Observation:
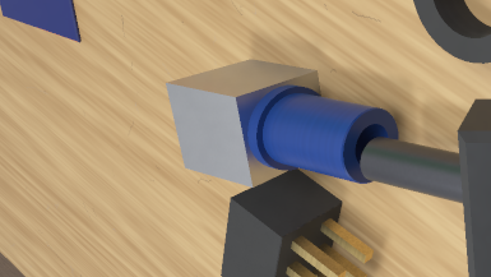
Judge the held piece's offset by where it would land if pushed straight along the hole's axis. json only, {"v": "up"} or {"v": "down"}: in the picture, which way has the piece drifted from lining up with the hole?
{"v": "down"}
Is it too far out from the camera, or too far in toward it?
Too far in toward the camera, 2.2 mm.
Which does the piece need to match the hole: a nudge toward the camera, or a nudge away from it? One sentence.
It needs a nudge away from the camera.
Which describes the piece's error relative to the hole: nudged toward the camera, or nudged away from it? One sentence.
It's nudged toward the camera.
